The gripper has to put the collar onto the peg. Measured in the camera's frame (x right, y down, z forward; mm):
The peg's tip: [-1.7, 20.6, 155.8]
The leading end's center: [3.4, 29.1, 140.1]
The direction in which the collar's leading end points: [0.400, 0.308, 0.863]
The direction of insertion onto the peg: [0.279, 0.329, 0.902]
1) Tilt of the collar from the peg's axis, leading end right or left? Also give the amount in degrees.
7.4° right
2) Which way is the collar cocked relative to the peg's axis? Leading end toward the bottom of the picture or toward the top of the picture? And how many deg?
0.4° up
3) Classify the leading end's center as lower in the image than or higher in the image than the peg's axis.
lower
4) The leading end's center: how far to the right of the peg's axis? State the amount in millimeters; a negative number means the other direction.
8.2
